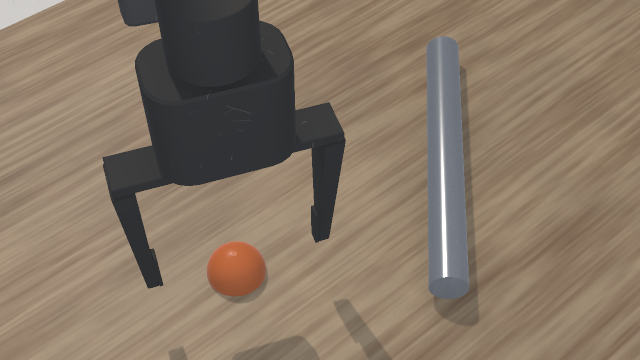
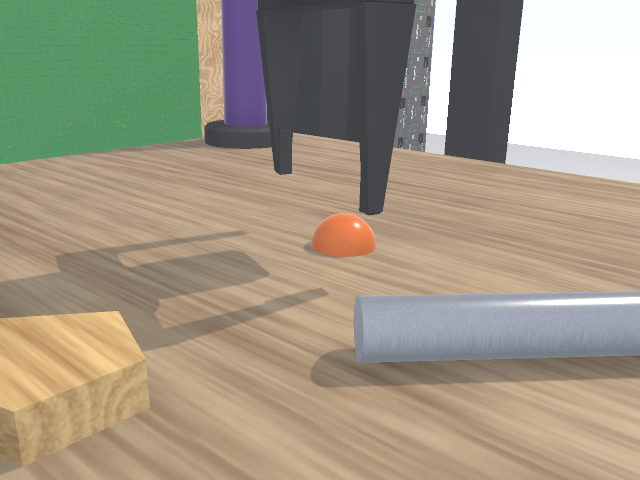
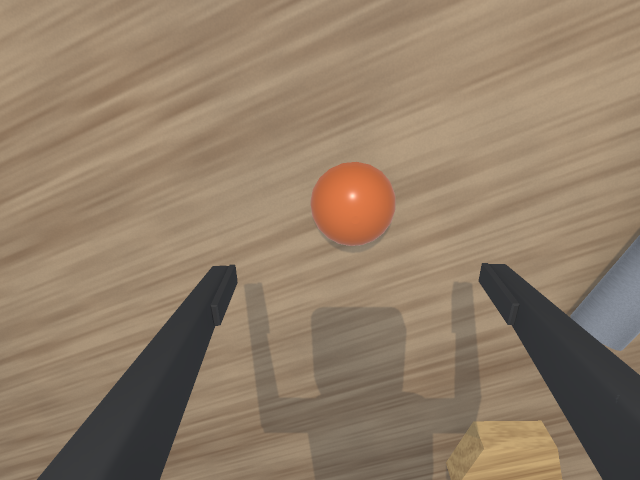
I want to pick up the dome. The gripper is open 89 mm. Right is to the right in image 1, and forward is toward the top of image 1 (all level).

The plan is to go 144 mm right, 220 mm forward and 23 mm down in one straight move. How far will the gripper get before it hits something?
About 136 mm
